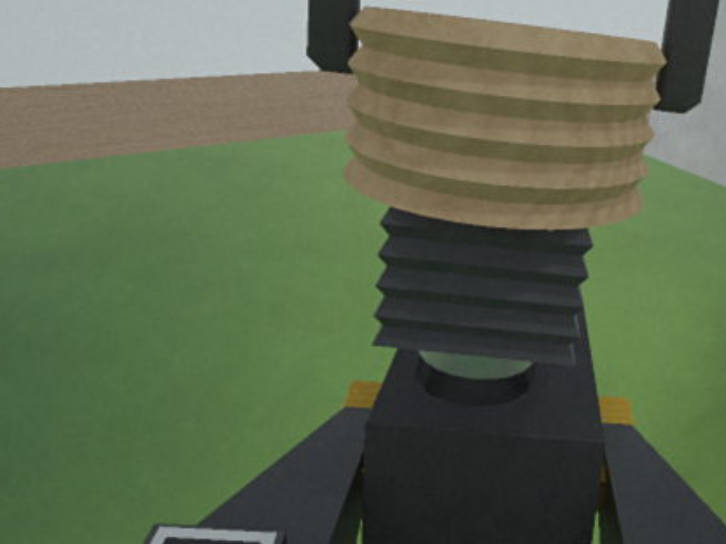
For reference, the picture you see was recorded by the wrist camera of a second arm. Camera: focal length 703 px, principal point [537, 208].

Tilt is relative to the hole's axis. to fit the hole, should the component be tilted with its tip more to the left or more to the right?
right
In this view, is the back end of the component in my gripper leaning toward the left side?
No
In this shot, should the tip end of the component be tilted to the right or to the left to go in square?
It should be tilted to the right.
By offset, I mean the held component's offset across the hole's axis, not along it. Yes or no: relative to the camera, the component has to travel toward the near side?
No
